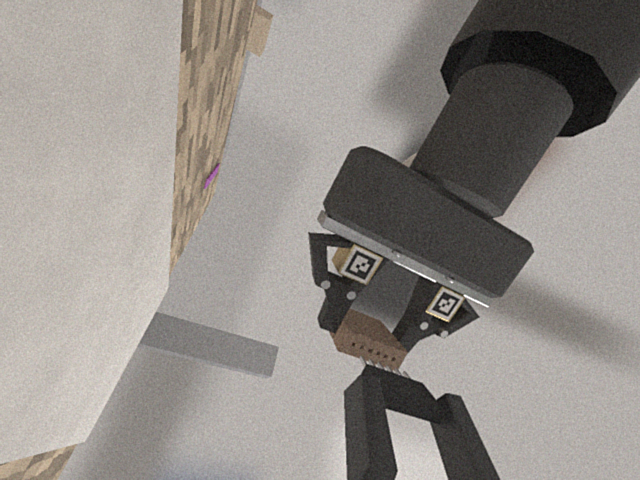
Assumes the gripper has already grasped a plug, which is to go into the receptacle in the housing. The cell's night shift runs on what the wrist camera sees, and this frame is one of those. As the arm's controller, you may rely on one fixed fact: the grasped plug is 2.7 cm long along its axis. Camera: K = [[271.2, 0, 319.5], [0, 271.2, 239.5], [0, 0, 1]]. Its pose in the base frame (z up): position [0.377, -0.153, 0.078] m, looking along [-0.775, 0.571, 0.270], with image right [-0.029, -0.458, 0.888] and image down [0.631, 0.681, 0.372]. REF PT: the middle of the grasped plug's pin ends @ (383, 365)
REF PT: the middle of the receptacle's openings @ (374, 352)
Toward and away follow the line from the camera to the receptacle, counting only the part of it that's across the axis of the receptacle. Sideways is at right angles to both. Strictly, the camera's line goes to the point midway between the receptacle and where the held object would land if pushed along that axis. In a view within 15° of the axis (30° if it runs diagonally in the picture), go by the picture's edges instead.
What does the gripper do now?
It's lined up and straight, so guide it straight in.
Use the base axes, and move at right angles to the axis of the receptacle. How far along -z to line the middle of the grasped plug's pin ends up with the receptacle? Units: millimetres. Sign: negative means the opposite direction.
0
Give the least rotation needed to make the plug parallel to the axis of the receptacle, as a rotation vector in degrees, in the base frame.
[0, 0, 0]
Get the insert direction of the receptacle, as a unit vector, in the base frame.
[-0.86, 0.50, 0.01]
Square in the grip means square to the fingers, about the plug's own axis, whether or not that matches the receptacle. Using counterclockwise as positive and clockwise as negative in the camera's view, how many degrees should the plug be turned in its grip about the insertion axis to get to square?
+5.5°
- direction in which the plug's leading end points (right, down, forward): [-0.20, -0.20, 0.96]
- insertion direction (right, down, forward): [-0.20, -0.20, 0.96]
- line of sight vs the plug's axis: 43.4°
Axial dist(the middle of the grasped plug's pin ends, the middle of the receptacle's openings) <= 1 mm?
no
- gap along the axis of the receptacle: 11 mm
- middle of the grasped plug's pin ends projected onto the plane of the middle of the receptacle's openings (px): (374, 352)
